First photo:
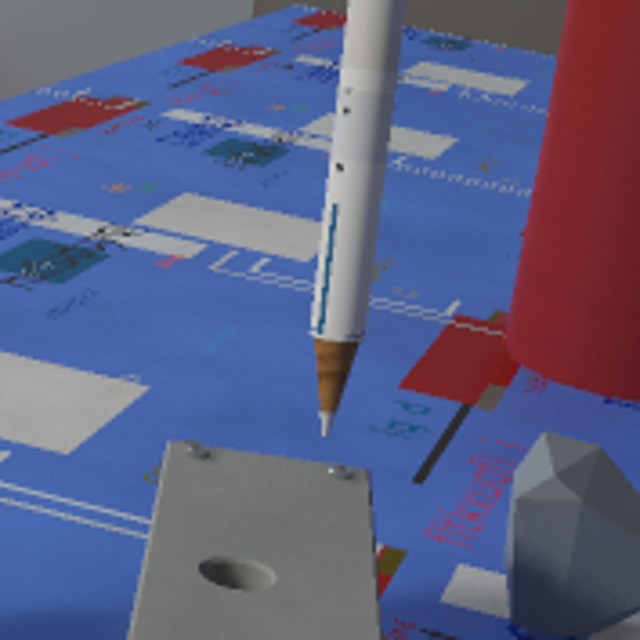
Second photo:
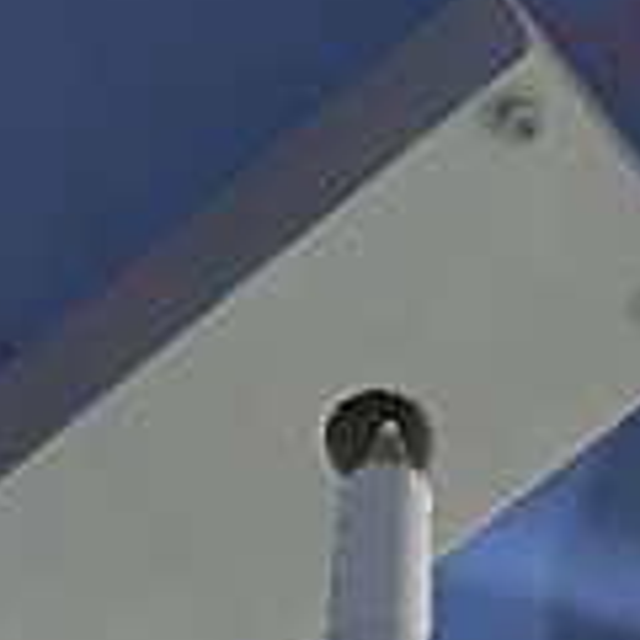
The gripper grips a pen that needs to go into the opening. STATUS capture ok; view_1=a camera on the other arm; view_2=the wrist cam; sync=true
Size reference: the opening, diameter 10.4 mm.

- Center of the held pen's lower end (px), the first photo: (325, 435)
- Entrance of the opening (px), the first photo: (237, 572)
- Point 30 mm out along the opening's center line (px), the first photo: (266, 381)
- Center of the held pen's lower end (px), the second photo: (389, 424)
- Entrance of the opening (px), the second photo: (375, 441)
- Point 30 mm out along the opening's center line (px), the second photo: (396, 563)
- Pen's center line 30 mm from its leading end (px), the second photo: (379, 602)
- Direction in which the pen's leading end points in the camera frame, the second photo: [0.05, -0.50, 0.87]
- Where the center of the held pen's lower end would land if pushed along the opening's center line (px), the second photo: (372, 331)
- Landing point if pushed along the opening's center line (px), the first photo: (298, 601)
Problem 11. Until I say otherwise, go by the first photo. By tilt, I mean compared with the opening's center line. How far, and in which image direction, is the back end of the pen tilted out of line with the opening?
2.2° to the left
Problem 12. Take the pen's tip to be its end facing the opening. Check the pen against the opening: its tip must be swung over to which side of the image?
Left
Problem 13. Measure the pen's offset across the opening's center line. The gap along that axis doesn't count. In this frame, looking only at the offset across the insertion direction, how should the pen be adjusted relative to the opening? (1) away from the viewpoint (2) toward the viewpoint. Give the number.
1
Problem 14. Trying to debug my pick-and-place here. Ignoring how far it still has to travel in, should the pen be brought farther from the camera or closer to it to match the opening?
Farther
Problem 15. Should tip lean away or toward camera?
away
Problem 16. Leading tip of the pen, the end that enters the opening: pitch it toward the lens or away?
Away
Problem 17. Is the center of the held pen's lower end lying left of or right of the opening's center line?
Right
